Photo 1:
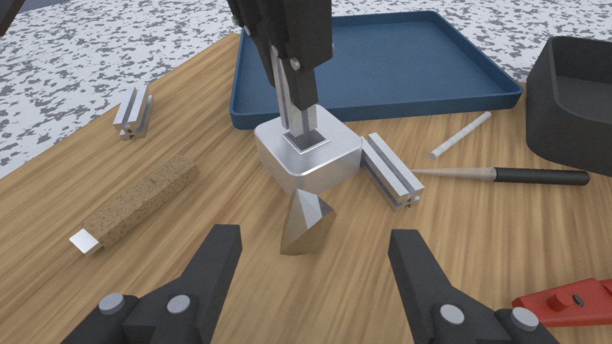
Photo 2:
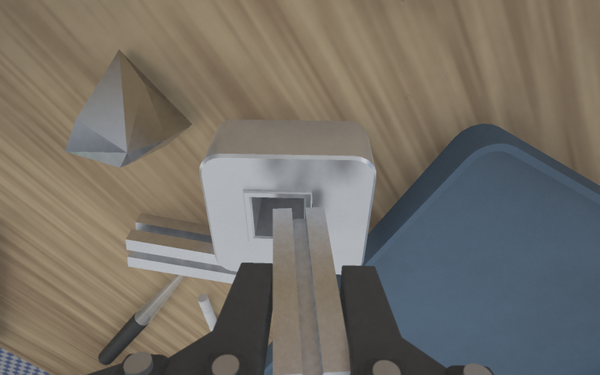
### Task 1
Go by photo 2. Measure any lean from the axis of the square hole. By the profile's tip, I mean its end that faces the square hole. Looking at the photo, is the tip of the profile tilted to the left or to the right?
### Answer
To the left.
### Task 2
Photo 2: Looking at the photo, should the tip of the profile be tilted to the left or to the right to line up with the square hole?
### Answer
To the right.
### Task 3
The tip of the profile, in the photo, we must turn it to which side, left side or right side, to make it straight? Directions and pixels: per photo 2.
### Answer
right
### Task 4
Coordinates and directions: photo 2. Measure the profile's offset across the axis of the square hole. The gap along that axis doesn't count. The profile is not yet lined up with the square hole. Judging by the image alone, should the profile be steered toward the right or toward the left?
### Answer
Toward the left
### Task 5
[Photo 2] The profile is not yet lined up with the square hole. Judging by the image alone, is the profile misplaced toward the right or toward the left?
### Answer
Toward the right
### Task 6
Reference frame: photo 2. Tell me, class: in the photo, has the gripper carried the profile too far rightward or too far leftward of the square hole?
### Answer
It has carried it too far rightward.
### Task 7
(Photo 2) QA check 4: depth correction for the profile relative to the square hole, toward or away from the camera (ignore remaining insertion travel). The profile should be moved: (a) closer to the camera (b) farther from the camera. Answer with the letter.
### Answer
b
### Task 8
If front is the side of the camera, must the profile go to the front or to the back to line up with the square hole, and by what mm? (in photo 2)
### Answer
To the back, 1 mm.
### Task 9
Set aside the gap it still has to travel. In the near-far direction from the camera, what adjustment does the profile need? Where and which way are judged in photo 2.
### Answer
Move it farther from the camera.
